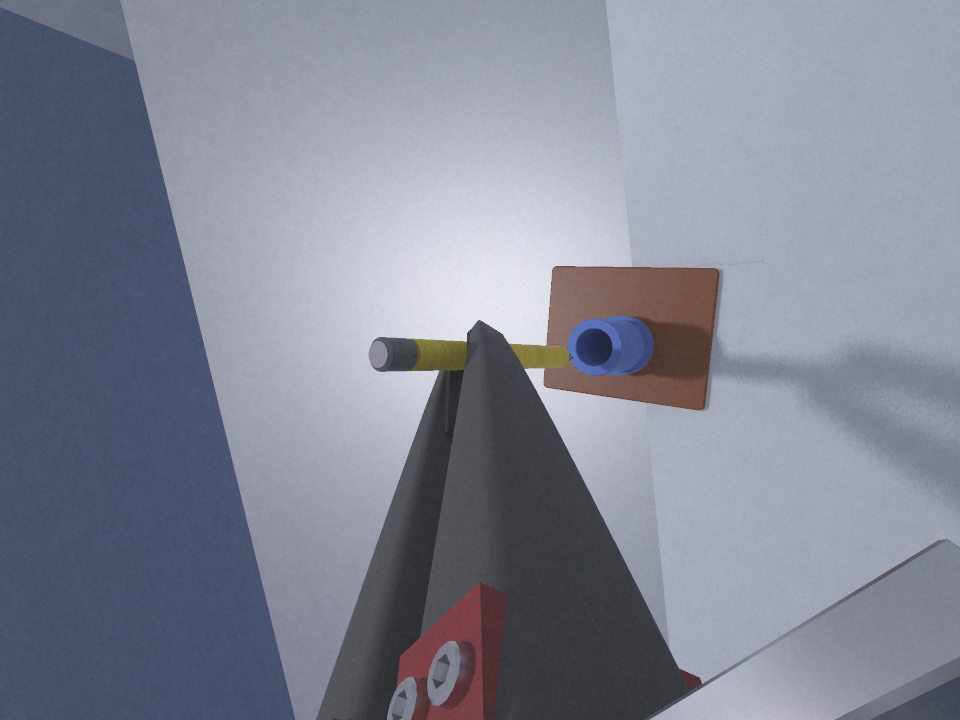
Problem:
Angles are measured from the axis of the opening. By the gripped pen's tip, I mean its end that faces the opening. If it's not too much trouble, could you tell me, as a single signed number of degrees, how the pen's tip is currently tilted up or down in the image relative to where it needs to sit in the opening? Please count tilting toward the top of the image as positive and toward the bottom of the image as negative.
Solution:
-3.0°

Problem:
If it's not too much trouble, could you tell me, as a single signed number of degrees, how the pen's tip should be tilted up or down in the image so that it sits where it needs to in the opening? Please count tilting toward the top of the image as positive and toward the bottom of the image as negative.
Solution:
+3.0°

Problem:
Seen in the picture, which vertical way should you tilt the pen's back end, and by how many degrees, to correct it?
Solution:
Down, 3.0°

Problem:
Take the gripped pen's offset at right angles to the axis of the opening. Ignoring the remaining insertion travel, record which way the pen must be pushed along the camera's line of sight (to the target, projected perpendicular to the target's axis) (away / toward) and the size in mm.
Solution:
Toward, 6.9 mm

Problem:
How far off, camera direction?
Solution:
6.9 mm too far from the camera.

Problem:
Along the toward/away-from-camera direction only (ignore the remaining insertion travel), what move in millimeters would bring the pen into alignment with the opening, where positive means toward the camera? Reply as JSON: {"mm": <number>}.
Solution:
{"mm": 6.9}

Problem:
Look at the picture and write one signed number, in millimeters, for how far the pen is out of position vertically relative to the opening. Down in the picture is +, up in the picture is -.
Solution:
+3.4 mm

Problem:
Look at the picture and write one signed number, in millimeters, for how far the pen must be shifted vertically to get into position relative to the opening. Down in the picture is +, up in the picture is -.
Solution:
-3.4 mm

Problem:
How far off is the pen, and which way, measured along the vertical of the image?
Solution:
3.4 mm toward the bottom

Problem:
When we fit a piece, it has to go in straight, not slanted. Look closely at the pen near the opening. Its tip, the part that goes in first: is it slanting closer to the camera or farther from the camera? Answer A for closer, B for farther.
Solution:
A

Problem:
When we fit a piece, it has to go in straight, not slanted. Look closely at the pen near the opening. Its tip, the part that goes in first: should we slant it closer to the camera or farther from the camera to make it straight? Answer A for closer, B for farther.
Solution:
B
